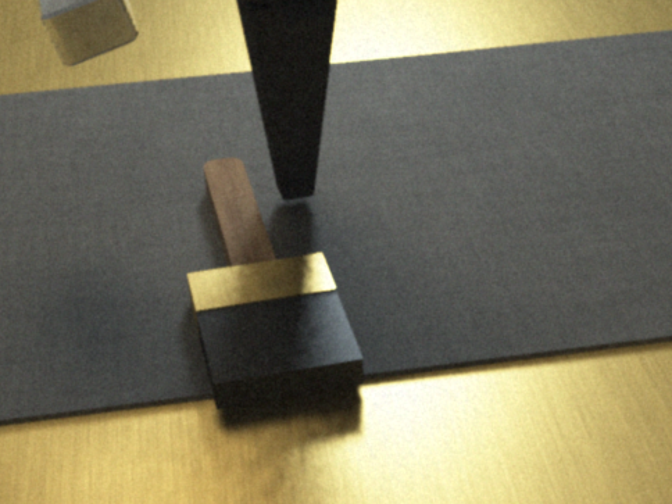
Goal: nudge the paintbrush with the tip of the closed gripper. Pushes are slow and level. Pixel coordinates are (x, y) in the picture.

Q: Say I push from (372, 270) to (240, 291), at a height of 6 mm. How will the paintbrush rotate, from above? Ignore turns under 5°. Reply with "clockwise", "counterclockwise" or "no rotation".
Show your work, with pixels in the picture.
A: In the picture, it goes mostly left.
The center of mass is at (259, 287).
The push's line passes through the center of mass.
Pushing left, through the center of mass, slides it with almost no turn.
Answer: no rotation
